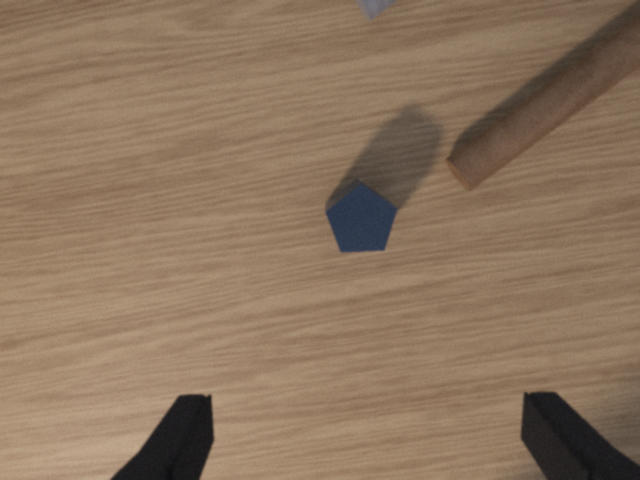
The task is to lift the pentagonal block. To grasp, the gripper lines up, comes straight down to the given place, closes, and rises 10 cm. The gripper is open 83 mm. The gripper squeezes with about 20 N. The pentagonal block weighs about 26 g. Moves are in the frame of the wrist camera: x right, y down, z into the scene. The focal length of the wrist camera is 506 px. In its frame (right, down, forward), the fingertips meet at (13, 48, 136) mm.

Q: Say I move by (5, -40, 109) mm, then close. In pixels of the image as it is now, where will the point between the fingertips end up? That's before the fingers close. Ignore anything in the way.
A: (356, 255)

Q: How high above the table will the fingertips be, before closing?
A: 41 mm

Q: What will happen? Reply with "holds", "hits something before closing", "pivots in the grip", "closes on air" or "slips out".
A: closes on air

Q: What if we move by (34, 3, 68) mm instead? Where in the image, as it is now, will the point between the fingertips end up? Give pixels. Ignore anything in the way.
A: (434, 364)

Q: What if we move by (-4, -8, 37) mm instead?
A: (345, 353)

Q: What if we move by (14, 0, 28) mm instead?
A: (401, 386)

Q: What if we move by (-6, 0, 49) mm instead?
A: (337, 369)

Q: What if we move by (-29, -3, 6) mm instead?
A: (260, 397)

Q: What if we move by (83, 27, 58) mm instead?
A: (569, 434)

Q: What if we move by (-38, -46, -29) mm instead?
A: (200, 246)
